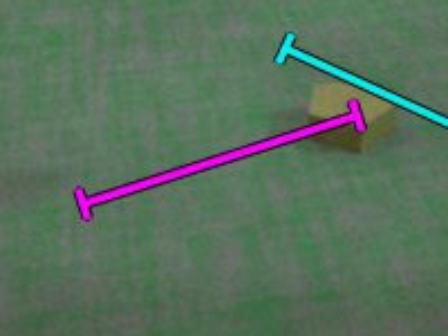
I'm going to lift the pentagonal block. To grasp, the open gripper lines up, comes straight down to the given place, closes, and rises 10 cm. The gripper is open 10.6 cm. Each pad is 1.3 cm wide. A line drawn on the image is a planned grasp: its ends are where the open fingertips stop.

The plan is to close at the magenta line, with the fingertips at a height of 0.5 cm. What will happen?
A finger hits the pentagonal block on the way in.
